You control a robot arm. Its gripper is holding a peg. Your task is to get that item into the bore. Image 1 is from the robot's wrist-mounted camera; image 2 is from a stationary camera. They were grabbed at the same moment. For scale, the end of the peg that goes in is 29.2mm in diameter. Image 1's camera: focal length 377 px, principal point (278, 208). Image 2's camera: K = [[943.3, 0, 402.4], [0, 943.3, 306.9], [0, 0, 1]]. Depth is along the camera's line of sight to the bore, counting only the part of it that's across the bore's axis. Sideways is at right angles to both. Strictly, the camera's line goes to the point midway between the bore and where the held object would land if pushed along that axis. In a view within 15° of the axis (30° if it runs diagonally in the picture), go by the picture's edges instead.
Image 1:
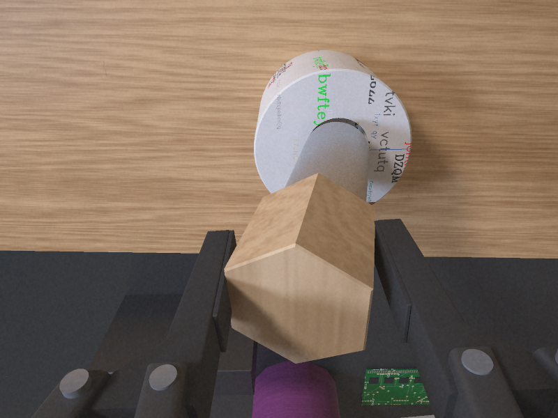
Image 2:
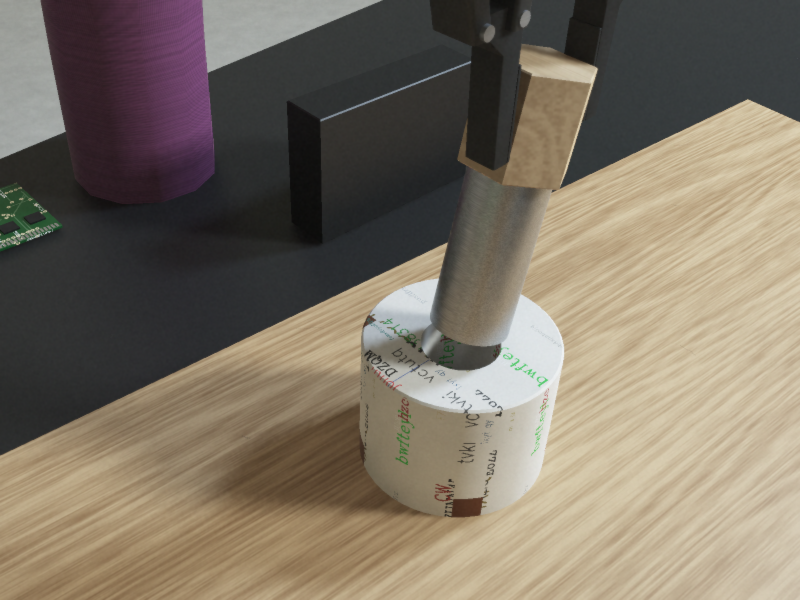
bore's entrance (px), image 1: (336, 148)
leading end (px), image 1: (336, 153)
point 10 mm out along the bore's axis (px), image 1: (339, 157)
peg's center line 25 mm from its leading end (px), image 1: (329, 177)
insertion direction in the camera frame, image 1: [0.00, -0.51, 0.86]
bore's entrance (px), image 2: (461, 342)
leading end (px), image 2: (469, 323)
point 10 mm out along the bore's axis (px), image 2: (463, 321)
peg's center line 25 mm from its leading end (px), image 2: (485, 263)
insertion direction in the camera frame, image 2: [-0.04, 0.77, 0.63]
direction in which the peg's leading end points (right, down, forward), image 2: [-0.20, 0.85, 0.49]
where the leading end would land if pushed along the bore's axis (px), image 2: (467, 343)
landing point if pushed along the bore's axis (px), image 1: (333, 145)
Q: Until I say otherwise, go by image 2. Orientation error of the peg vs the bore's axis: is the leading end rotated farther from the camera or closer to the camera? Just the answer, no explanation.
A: closer
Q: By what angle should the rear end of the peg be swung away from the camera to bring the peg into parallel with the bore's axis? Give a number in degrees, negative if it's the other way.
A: -10
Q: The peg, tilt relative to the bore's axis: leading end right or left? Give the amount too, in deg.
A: 8 degrees left
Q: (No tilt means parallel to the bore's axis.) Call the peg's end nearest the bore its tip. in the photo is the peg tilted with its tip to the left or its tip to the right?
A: left
